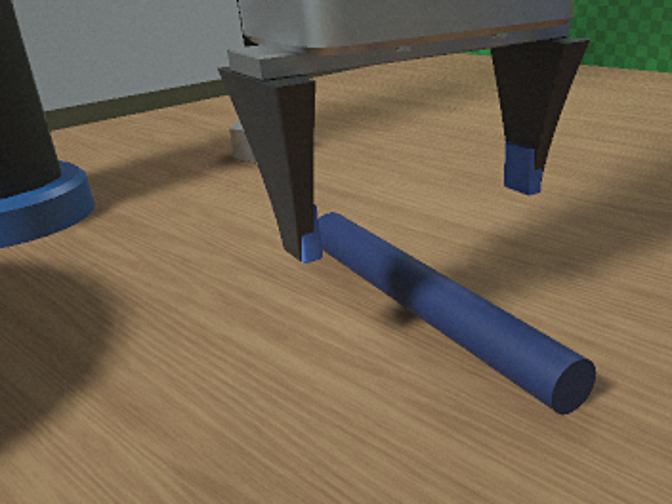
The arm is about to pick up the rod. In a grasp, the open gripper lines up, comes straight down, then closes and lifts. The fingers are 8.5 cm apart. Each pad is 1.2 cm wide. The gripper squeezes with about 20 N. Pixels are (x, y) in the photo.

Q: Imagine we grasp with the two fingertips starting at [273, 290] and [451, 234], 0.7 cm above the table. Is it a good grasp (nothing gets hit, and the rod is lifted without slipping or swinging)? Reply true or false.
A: true
